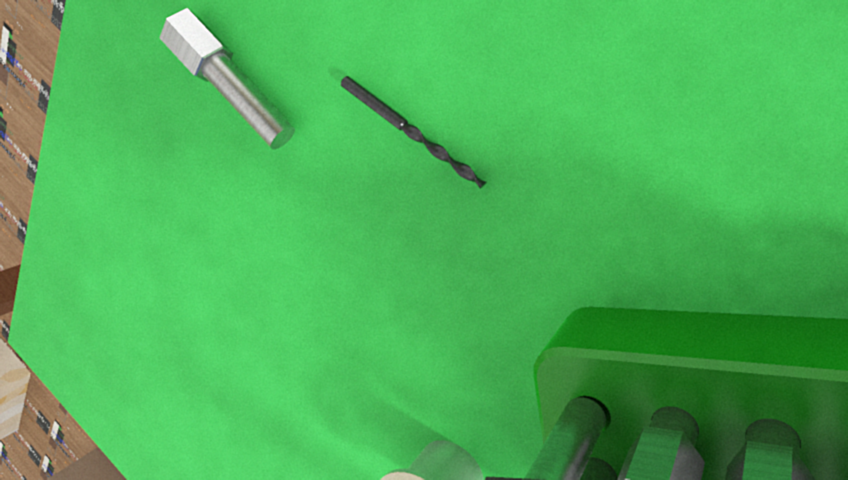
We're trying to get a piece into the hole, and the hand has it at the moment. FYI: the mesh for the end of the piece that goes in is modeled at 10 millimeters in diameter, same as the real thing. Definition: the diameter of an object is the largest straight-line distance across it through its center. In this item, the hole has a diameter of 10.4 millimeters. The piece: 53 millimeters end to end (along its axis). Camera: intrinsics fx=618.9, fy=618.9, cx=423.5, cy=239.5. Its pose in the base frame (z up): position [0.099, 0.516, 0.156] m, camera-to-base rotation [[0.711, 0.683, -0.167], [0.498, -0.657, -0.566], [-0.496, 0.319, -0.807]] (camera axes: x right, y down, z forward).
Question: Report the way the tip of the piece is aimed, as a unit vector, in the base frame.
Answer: [0.00, 0.00, -1.00]
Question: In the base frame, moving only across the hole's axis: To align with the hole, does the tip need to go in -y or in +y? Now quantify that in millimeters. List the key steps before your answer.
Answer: Move right ≈ 0.8 mm, along [0.95, 0.33, 0.00]
Move away from the camera ≈ -0.1 mm, along [0.33, -0.95, 0.00]
y: 0.8 × 0.33 + -0.1 × -0.95 = 0.4 mm
=> +y, 0.4 mm
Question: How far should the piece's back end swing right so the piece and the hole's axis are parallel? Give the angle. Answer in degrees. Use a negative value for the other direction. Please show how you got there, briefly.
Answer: Tip at [585, 415]
20 mm back along its center line: [559, 465]
If it were straight, that would be at [559, 465]
The difference has a component of 0.0 px right
At about 4.87 px/mm, that's 0.0 / 4.87 = 0.0 mm
Its back end leans asin(0.0 / 20) = 0° that way
=> 0
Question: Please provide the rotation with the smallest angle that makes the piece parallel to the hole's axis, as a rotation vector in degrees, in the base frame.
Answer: [0, 0, 0]
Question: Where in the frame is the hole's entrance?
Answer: [589, 414]
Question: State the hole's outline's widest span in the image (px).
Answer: 45 px
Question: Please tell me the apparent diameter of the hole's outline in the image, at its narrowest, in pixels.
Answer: 33 px
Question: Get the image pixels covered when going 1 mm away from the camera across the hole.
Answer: 3.2
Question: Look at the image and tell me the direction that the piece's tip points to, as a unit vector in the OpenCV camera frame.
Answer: [0.50, -0.32, 0.81]
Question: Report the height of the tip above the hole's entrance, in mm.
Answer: 1.2 mm
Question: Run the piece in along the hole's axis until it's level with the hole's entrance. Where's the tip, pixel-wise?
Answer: [586, 412]
